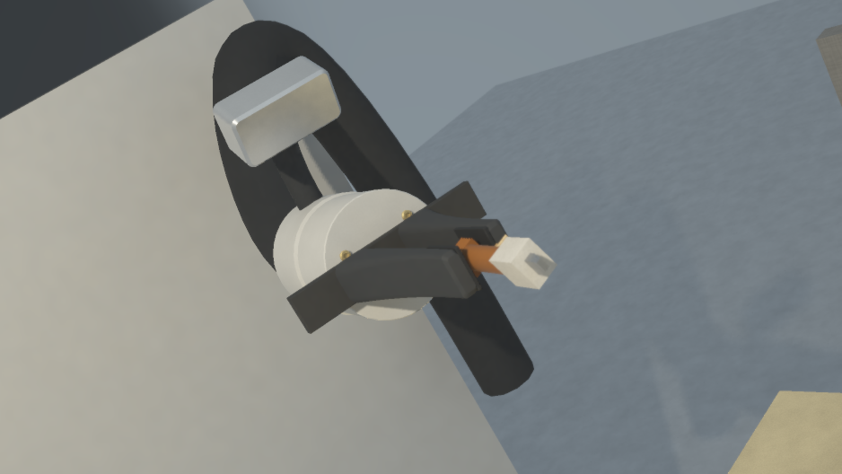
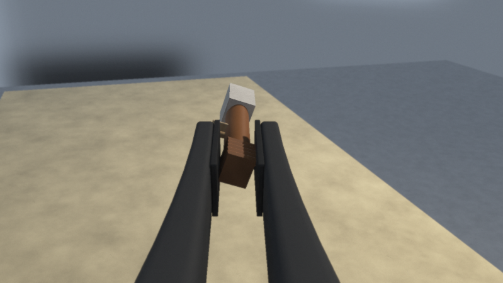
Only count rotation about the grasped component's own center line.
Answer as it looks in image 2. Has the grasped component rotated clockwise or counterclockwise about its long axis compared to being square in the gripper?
clockwise
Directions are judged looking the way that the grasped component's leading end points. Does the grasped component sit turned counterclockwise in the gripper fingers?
no
